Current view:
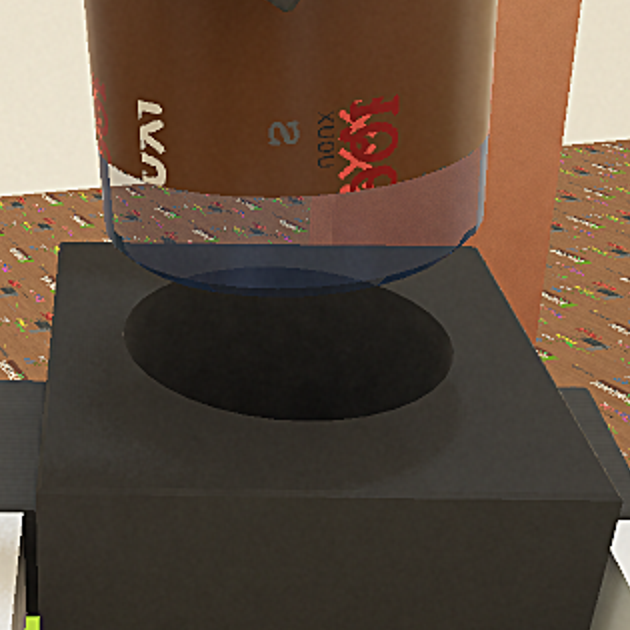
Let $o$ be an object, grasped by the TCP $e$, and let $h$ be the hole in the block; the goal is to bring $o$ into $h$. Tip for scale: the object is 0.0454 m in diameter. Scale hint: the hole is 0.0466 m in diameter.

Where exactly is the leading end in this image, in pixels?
(290, 224)

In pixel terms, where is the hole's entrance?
(286, 335)

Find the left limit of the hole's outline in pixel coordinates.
(125, 322)

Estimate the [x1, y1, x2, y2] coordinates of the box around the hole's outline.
[125, 267, 452, 420]

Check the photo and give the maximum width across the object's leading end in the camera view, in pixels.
341 px

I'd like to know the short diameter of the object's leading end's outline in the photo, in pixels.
131 px

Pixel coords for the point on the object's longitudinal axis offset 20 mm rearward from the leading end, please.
(288, 61)

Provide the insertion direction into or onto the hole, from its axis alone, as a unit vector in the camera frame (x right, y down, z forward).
[-0.01, 0.86, 0.52]

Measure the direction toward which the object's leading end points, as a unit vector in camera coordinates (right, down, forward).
[0.08, 0.86, 0.50]

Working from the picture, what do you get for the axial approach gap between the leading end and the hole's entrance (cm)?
2.39 cm

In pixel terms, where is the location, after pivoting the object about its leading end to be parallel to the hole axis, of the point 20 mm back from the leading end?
(305, 61)

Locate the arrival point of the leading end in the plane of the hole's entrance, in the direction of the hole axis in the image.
(275, 392)

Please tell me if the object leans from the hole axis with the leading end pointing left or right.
right

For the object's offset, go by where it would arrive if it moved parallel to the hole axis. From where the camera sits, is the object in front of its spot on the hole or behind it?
in front

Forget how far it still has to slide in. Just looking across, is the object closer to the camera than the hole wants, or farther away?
closer
